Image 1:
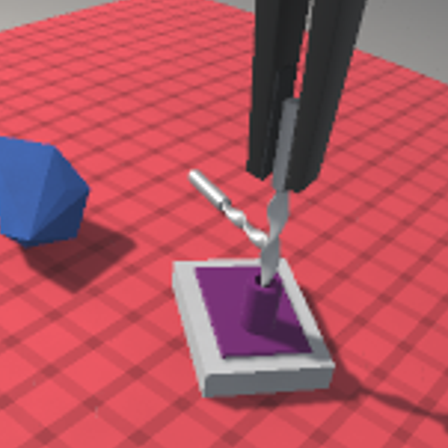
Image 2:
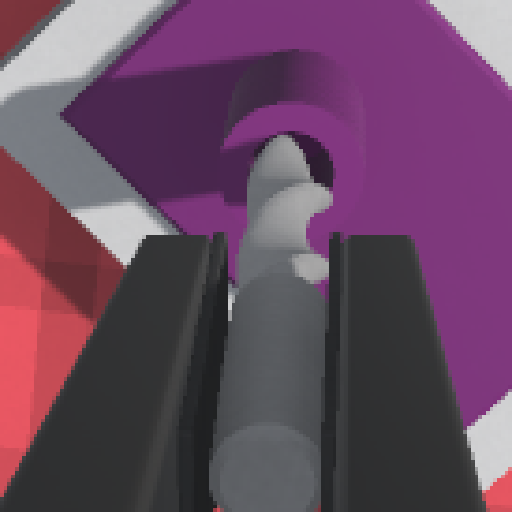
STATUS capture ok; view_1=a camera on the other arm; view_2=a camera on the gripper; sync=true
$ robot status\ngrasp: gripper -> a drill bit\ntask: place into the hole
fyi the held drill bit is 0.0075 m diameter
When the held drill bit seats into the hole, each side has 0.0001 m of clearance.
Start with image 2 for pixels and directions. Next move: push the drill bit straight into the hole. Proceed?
Yes. It's lined up and straight, so slide it straight in.
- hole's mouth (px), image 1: (265, 280)
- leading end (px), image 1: (265, 280)
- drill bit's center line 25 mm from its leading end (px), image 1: (276, 220)
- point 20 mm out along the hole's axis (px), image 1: (274, 233)
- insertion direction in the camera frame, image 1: [-0.06, 0.76, 0.65]
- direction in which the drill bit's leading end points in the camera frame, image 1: [-0.05, 0.76, 0.65]
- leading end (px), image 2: (290, 173)
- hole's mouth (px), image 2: (290, 172)
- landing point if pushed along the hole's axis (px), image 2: (290, 172)
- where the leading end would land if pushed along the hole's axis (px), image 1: (265, 280)

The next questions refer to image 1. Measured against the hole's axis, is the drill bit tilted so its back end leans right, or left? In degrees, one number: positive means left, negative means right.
0

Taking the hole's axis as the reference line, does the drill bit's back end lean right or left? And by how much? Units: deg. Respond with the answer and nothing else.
0 degrees
